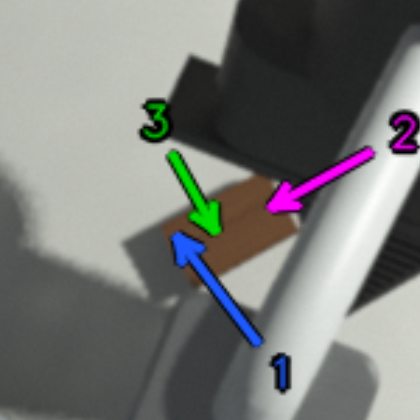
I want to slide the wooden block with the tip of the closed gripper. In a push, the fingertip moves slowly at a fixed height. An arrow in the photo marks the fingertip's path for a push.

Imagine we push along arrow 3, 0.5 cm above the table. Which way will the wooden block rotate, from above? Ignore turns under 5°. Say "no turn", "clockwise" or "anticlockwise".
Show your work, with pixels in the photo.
The push goes from (173, 155) to (214, 229).
In the photo, it goes mostly down.
The center of mass is at (229, 230).
The push's line passes left of the center of mass.
Pushing down, left of the center of mass, turns it counterclockwise.
Answer: anticlockwise
